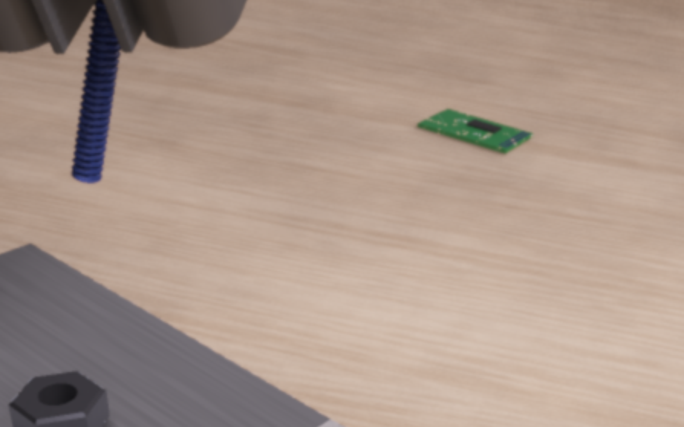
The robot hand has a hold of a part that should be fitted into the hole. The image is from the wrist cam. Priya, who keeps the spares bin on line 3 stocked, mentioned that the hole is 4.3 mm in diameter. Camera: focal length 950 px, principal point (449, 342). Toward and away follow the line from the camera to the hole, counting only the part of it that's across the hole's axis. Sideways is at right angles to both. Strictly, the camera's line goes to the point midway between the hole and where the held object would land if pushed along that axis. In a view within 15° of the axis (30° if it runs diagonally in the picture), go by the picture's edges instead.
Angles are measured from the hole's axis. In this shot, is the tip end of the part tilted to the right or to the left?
It's tilted to the left.
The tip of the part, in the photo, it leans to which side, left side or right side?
left
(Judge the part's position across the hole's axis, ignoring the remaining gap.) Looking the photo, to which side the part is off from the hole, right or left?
Right
